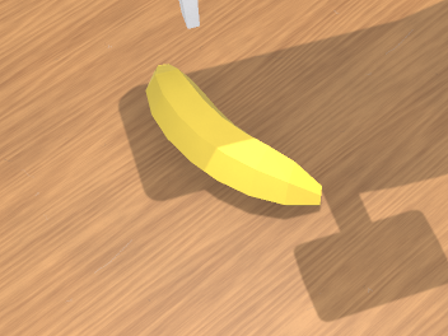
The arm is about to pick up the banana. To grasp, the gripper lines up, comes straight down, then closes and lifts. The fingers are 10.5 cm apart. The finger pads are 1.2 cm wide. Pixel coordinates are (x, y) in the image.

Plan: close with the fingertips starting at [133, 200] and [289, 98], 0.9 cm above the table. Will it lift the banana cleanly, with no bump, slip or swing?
Yes.
